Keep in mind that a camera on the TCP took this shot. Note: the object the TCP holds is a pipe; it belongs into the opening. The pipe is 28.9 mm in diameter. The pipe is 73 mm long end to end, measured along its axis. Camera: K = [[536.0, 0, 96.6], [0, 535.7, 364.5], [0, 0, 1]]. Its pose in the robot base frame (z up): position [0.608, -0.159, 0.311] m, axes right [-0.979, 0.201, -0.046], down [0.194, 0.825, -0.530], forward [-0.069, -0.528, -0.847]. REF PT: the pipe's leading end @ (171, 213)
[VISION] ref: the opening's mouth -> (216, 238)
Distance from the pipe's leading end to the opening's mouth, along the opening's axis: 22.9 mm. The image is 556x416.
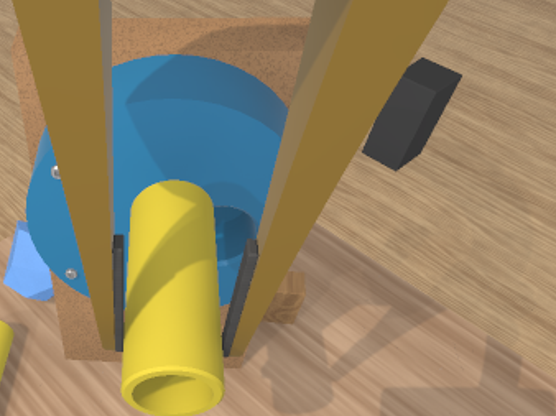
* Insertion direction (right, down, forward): [0.09, -0.85, 0.52]

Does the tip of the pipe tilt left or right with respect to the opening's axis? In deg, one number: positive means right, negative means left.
-1
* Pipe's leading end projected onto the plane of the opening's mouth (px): (172, 171)
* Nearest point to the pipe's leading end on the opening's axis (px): (218, 279)
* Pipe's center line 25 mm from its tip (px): (171, 267)
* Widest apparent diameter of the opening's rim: 77 px
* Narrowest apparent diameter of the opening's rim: 54 px
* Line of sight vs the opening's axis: 45°

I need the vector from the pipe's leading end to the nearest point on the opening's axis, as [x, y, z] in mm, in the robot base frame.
[-20.1, 6.1, -33.3]
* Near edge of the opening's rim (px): (218, 208)

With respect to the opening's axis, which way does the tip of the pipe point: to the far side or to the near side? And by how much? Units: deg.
0°
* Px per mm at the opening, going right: 2.4

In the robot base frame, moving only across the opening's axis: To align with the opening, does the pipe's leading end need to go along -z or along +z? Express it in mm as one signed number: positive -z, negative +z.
33.3

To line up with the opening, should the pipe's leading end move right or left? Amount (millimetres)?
17.0 mm right

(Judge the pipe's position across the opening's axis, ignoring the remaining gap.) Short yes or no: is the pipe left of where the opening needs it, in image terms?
Yes

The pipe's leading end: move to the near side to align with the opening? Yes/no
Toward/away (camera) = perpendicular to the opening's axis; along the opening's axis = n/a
No

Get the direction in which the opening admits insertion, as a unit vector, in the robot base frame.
[-0.29, -0.96, 0.00]
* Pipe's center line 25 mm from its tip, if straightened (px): (170, 267)
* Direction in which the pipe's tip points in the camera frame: [0.07, -0.85, 0.52]

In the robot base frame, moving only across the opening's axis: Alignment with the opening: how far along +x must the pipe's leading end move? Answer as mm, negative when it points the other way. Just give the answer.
-20.1
